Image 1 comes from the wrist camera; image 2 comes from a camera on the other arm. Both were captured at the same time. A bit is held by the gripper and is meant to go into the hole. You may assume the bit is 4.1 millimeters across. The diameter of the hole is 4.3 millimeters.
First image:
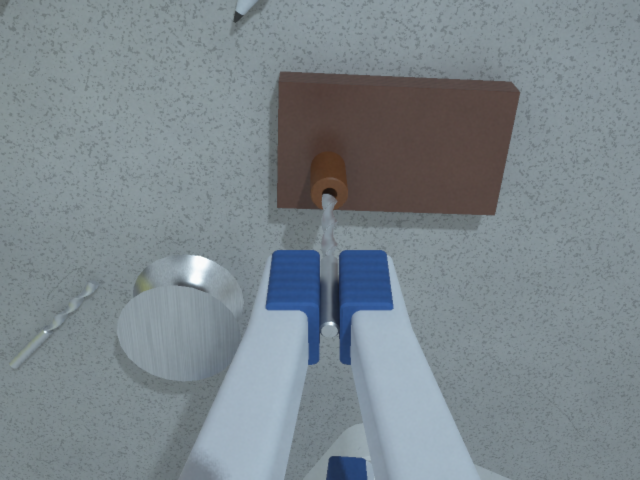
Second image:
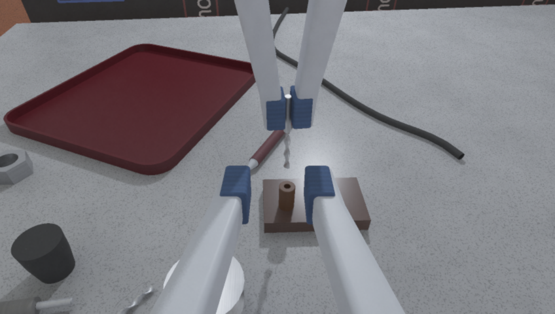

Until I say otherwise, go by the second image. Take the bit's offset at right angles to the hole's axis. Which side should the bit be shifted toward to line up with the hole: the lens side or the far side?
the lens side
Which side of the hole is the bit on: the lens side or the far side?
the far side
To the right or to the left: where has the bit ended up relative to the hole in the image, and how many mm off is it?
To the left, 1 mm
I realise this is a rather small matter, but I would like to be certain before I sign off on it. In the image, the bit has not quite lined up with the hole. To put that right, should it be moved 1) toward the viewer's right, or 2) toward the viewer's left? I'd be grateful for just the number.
1
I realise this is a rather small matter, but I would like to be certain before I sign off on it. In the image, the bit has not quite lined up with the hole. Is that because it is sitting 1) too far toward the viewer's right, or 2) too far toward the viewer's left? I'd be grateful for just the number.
2
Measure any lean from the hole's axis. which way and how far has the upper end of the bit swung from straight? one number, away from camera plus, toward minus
-2°
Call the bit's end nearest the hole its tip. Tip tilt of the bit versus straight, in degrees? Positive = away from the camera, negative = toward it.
+2°
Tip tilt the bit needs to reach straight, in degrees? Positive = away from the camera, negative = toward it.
-2°
